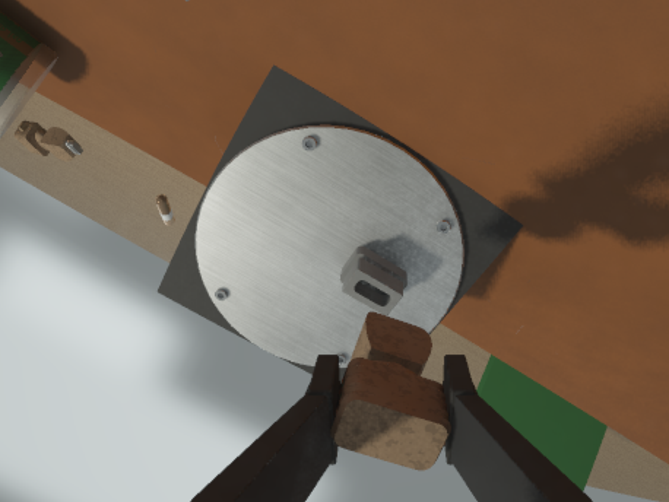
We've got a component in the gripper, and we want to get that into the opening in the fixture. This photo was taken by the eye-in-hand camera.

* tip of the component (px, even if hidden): (391, 322)
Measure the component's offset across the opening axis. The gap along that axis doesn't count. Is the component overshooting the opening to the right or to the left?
right
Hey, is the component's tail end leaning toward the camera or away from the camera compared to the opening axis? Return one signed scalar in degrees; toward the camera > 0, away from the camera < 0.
+11.1
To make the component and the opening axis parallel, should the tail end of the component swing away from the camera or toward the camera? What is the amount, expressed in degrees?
away, 11.1 degrees
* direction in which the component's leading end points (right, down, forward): [0.00, -0.41, 0.91]
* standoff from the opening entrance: 23.0 mm
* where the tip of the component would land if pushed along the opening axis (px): (392, 294)
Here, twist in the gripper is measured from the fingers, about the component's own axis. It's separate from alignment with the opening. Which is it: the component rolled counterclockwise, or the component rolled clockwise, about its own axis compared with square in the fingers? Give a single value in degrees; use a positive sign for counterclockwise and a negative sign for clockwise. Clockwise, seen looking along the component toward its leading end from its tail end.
-20.0
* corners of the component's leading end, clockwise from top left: (378, 313), (407, 323), (403, 332), (374, 322)
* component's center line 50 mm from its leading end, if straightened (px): (388, 402)
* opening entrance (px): (372, 293)
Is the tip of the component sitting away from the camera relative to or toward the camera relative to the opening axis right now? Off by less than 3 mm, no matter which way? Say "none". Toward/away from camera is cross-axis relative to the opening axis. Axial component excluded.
none
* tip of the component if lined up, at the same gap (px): (369, 321)
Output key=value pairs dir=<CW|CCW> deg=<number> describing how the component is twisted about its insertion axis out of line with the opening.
dir=CCW deg=13.8
